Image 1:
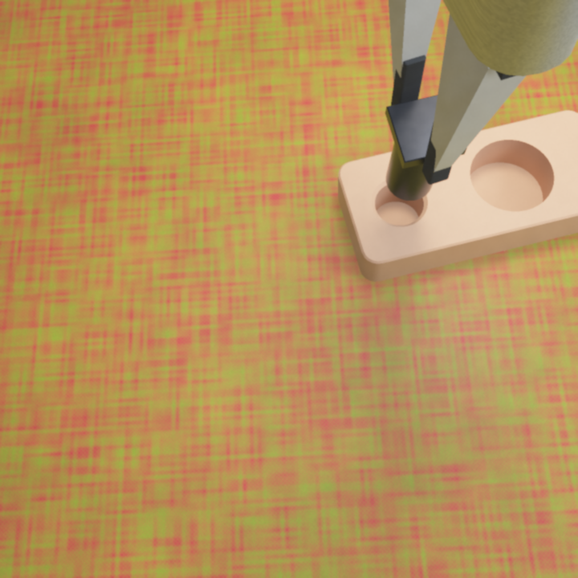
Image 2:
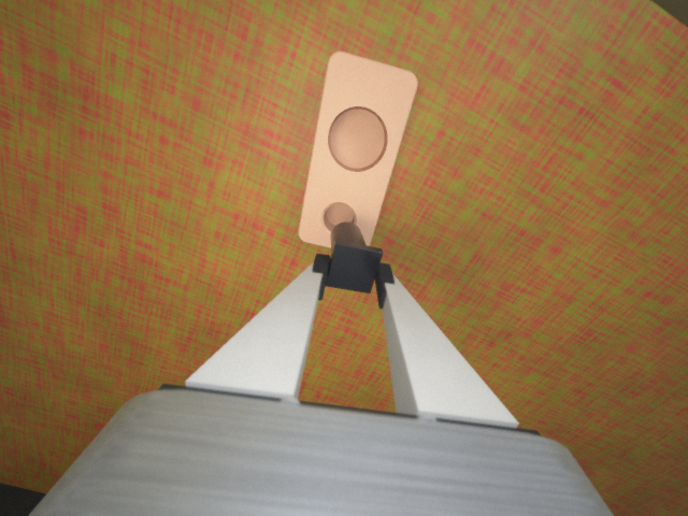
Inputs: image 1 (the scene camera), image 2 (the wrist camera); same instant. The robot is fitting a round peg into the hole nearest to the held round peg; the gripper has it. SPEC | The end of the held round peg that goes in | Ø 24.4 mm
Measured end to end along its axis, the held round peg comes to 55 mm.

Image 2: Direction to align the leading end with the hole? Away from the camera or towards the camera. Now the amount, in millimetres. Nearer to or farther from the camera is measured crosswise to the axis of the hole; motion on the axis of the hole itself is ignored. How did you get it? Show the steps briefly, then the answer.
Image 2: leading end at [346, 237], hole at [338, 219]
Image 1: leading end at [409, 178], hole at [399, 201]
Let g be the gap along the axis, d the offset away from image 2's camera, and s the offset to the right in image 2
s ≈ 7.7 mm
In image 2 it looks 11.8 mm out along the axis: 0.29 g + 0.96 d - 0.05 s = 11.8
In image 1 it looks 12.3 mm out along the axis: 0.49 g - 0.46 d - 0.74 s = 12.3
Solving: g = 37.9 mm, d = 1.2 mm
Answer: Towards, 1.2 mm
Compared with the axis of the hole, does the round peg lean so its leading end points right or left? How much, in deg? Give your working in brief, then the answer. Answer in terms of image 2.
Leading end at [346, 237]
50 mm back along its center line: [352, 266]
If it were straight, that would be at [343, 265]
The difference has a component of 9.0 px right
At about 1.65 px/mm, that's 9.0 / 1.65 = 5.5 mm
Its tail end leans asin(5.5 / 50) = 6° that way, so its leading end points left
Answer: Left, 6°
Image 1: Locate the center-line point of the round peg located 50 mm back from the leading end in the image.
[424, 132]
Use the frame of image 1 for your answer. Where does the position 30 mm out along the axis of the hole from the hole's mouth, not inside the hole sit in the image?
[404, 174]
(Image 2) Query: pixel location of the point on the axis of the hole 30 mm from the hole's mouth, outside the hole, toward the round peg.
[336, 230]
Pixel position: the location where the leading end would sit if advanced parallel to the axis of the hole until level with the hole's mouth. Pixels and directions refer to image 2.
[347, 222]
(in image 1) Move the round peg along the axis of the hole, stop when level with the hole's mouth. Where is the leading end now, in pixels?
[402, 213]
